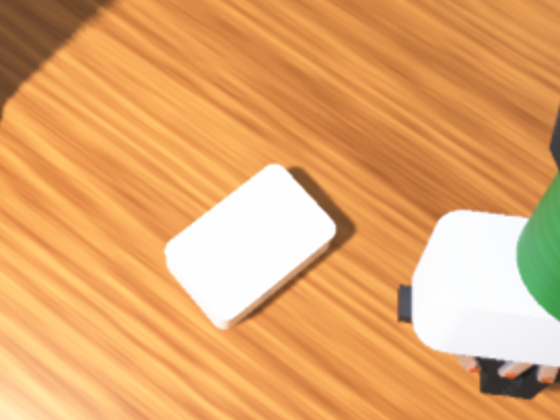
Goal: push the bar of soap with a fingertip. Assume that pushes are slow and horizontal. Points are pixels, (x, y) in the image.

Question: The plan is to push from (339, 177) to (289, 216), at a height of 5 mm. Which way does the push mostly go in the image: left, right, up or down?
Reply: left

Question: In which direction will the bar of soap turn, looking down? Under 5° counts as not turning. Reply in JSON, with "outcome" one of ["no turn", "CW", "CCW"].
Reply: {"outcome": "no turn"}
